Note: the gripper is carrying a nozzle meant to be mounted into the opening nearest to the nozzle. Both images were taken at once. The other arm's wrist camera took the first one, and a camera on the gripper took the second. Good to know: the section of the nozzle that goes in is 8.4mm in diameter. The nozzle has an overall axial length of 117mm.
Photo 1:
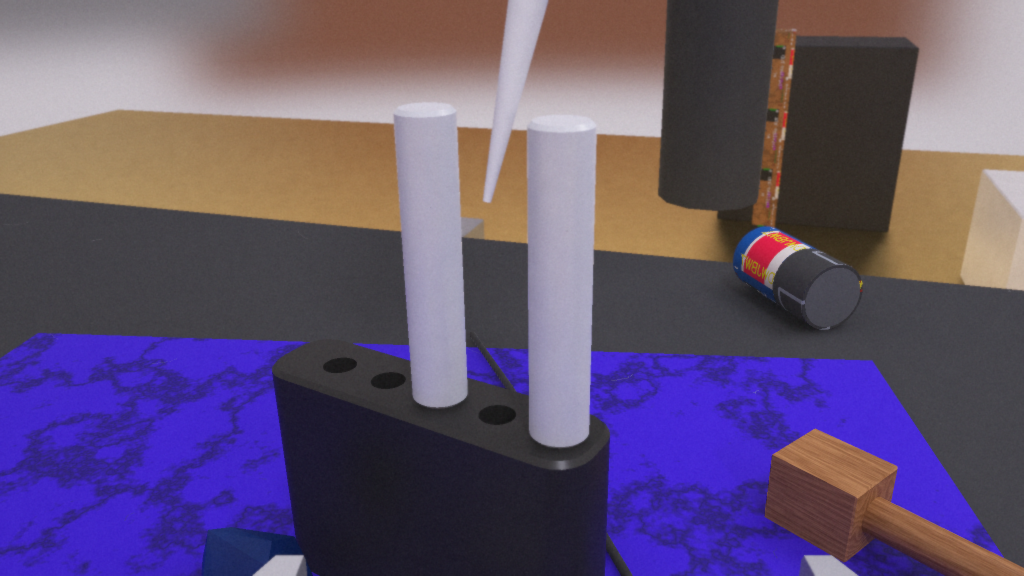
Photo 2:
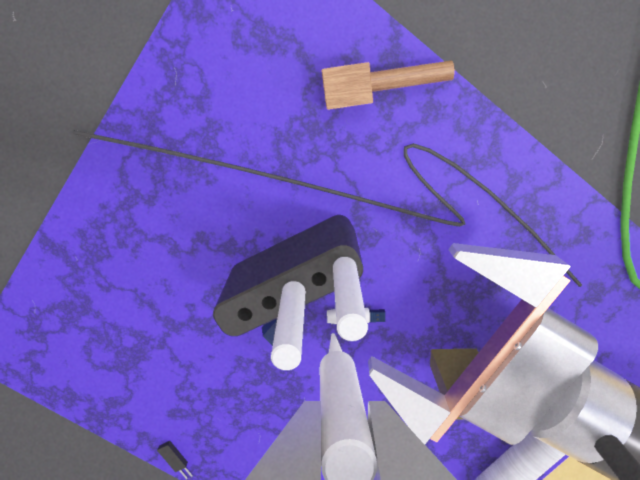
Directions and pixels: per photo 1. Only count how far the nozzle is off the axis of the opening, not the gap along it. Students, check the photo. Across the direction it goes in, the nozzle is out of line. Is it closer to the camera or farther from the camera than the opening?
Closer
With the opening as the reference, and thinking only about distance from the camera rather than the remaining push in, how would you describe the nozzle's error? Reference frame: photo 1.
Closer to the camera than the target
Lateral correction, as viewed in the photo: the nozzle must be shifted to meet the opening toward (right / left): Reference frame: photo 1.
Right
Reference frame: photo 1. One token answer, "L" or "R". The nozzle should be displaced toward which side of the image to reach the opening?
R
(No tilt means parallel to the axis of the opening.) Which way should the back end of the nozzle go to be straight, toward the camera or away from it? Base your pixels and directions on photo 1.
Toward the camera, by 6.9°.
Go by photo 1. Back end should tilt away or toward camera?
toward
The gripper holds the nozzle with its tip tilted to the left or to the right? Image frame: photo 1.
The tip is tilted to the left.
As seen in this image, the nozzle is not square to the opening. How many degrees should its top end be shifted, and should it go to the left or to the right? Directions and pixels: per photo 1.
13.0 degrees, to the left
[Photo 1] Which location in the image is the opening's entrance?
(497, 414)
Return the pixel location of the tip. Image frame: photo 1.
(486, 201)
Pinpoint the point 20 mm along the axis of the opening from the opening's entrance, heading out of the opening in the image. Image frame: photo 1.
(495, 338)
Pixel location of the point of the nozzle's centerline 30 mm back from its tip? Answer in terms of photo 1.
(517, 50)
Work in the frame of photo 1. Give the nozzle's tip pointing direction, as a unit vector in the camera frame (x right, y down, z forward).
[-0.21, 0.95, 0.25]
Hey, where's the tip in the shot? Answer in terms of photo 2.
(333, 334)
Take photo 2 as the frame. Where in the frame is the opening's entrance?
(319, 279)
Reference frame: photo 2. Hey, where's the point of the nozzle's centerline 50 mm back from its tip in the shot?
(337, 371)
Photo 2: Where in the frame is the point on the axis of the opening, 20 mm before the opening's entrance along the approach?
(318, 294)
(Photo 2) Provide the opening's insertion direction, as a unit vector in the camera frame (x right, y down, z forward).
[0.00, -0.33, 0.94]
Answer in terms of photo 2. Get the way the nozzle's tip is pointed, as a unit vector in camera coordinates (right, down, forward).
[-0.01, -0.08, 1.00]
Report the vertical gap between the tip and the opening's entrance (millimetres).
55.0 mm
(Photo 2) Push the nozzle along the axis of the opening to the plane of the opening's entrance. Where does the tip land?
(330, 287)
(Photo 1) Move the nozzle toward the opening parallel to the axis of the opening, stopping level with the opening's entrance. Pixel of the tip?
(493, 434)
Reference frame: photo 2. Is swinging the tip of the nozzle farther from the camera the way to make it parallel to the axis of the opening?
No
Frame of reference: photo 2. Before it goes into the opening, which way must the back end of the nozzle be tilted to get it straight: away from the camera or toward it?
The back end must be tilted 14.7° away from the camera.
